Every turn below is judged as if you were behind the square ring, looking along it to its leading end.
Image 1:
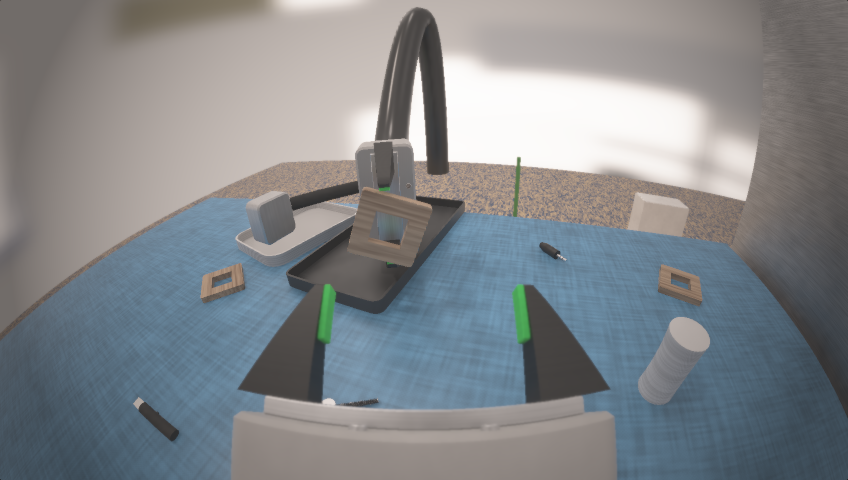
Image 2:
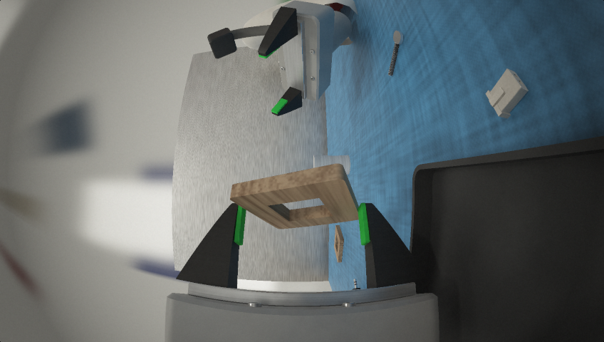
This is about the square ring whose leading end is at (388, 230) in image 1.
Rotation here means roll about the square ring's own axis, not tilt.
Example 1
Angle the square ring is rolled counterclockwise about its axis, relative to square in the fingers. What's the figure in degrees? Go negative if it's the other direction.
21

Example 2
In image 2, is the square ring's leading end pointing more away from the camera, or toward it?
away

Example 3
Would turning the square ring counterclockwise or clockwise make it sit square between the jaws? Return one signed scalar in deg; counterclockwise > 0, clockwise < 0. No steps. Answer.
-21
